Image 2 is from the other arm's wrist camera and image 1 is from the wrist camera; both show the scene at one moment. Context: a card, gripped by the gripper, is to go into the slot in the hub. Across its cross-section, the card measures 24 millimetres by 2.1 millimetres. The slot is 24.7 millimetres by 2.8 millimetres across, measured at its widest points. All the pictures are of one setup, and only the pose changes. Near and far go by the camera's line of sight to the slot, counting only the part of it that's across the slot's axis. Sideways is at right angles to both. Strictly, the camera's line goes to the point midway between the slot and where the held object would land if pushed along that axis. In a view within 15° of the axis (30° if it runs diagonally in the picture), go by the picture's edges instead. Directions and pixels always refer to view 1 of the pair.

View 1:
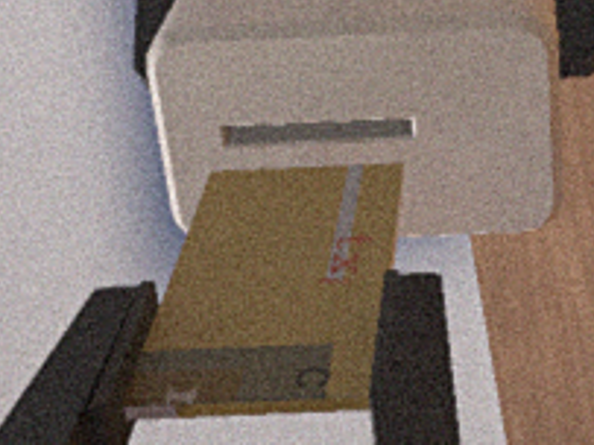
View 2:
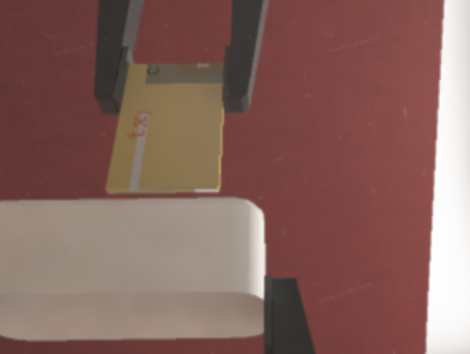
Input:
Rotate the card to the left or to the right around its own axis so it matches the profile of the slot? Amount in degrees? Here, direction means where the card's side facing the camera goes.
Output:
0°

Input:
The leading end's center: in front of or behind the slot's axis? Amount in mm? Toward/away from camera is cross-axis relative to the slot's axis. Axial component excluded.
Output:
0.0 mm

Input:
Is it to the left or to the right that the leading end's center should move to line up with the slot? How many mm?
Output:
0.0 mm
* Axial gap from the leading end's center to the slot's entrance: 7.4 mm

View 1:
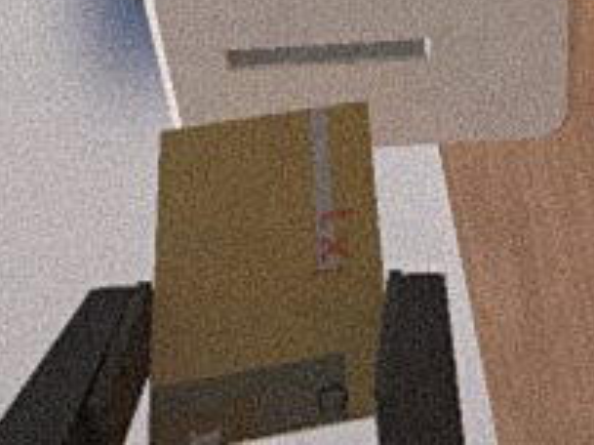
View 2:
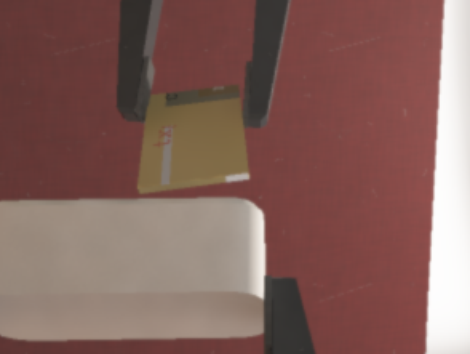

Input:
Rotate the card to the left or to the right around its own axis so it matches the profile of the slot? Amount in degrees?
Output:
2° left

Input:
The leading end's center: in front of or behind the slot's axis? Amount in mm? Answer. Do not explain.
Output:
1.8 mm behind

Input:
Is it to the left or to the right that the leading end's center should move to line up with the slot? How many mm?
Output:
6.3 mm right
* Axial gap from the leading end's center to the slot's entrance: 9.2 mm

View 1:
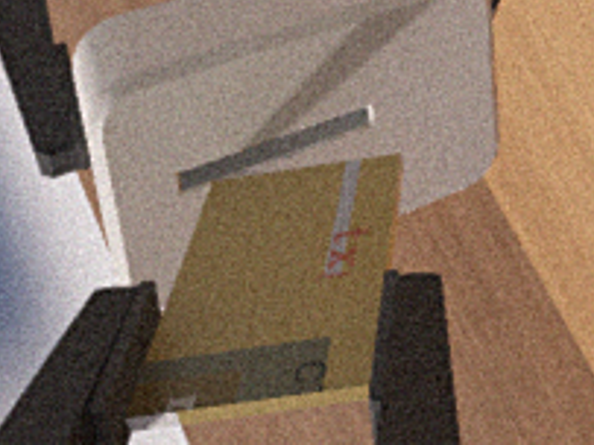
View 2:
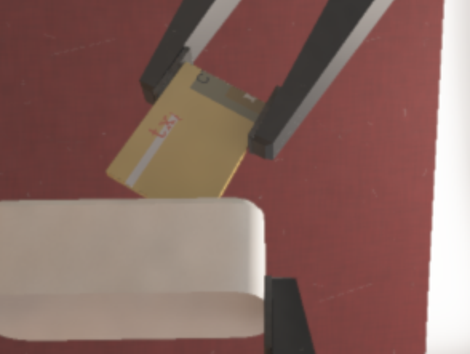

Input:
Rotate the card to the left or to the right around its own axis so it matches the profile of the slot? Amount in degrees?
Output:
7° right

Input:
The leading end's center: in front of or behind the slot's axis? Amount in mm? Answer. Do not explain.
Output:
1.1 mm behind

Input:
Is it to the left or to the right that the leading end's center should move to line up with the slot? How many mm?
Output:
1.8 mm left
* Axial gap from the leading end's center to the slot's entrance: 5.6 mm

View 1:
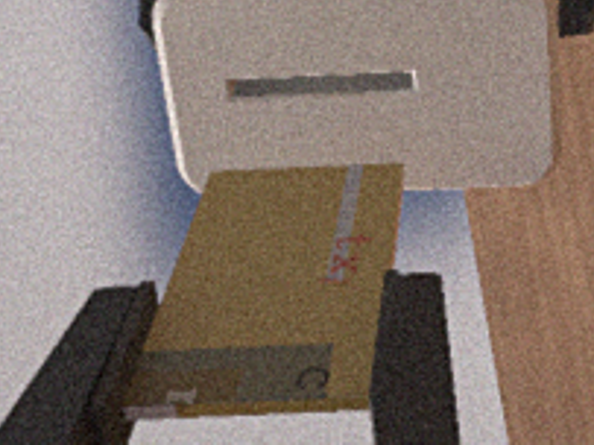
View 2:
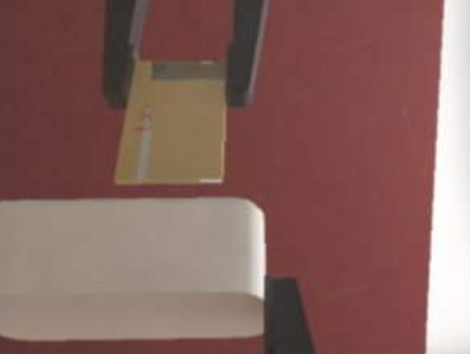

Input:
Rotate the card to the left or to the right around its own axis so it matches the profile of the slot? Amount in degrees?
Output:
0°

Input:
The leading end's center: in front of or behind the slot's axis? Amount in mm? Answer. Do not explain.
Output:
4.2 mm behind

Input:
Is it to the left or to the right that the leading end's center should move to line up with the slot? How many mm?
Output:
1.2 mm left
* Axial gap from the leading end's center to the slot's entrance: 11.3 mm

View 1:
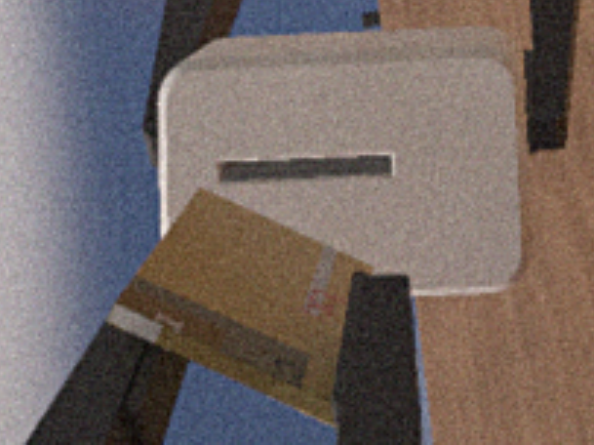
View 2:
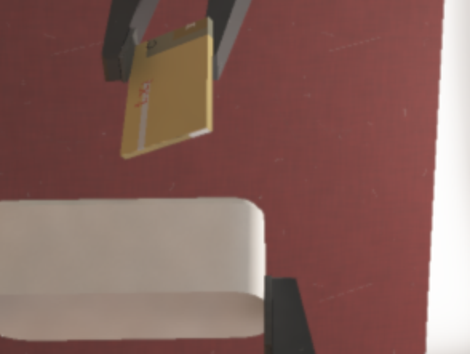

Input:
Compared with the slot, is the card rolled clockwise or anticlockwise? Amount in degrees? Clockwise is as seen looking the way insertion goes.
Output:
27° clockwise

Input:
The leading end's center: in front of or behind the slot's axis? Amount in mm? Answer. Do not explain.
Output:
0.9 mm behind

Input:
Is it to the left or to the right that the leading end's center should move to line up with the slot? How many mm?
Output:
2.0 mm left
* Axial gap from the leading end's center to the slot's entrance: 19.1 mm

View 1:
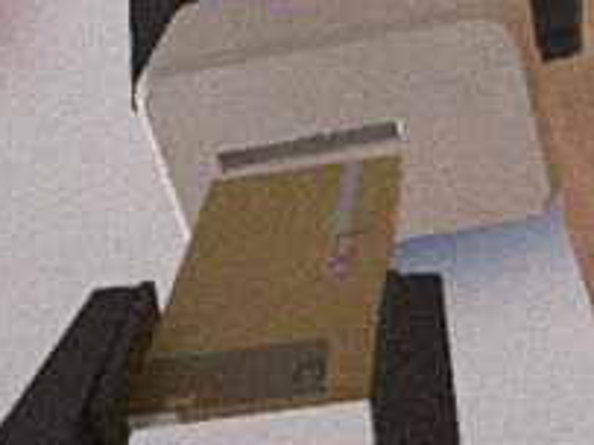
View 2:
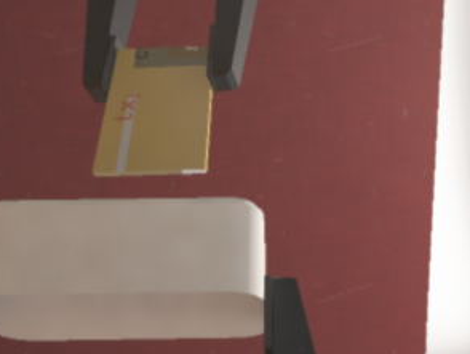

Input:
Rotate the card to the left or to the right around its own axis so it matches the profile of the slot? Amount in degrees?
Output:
3° left

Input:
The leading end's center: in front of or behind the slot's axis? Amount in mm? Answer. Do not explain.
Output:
4.4 mm in front

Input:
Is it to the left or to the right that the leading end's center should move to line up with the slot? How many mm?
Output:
0.6 mm left
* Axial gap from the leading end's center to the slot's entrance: 9.8 mm
